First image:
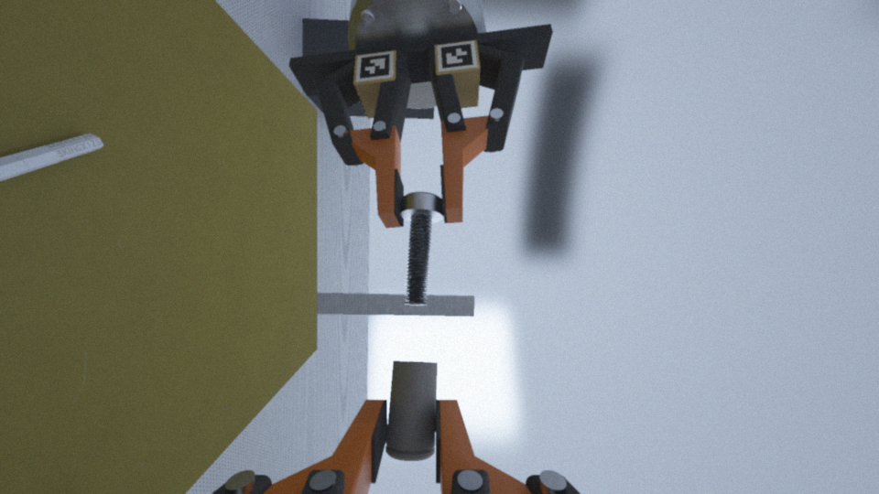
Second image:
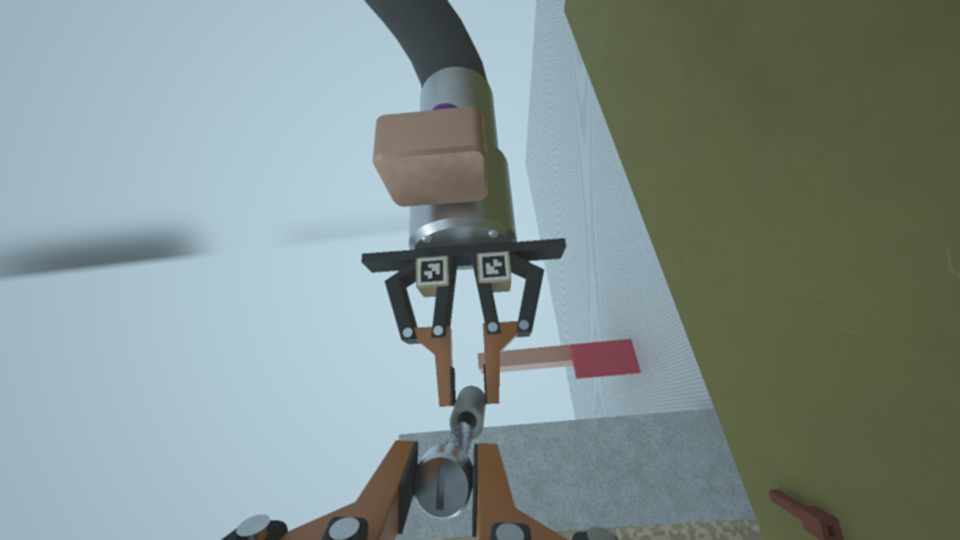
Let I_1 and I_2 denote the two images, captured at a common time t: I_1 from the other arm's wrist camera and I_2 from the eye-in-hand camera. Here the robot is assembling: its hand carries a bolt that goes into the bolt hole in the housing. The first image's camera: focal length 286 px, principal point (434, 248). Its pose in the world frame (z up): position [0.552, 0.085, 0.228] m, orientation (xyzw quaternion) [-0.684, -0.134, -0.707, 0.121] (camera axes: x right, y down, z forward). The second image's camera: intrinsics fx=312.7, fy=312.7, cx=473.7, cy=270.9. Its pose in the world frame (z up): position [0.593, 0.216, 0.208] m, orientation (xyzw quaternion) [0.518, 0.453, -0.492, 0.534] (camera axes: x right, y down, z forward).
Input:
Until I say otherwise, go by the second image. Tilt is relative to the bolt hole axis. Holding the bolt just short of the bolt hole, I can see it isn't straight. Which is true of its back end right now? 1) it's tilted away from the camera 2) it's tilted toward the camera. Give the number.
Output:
2
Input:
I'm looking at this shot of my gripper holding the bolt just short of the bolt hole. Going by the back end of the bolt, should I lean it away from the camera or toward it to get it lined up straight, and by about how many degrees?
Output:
Away from the camera, 7°
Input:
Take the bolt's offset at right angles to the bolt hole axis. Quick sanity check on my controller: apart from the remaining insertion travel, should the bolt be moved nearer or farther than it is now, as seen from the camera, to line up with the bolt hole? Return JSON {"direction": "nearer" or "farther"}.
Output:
{"direction": "farther"}
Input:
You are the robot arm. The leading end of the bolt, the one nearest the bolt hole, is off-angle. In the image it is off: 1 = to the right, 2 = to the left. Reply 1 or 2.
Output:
1
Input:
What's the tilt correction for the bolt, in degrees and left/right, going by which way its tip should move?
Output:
3° left
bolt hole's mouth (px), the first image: (415, 361)
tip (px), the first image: (415, 305)
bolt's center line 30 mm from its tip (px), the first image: (421, 219)
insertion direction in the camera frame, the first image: [-0.04, 0.93, -0.36]
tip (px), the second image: (462, 433)
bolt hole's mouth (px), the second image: (466, 423)
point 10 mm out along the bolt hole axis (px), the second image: (463, 435)
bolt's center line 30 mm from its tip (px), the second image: (446, 472)
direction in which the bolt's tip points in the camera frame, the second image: [0.11, 0.16, 0.98]
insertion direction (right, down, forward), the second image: [0.08, 0.02, 1.00]
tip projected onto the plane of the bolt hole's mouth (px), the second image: (467, 412)
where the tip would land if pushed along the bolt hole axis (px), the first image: (412, 361)
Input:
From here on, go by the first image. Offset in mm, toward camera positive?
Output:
4.3 mm
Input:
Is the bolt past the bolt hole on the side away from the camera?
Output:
No
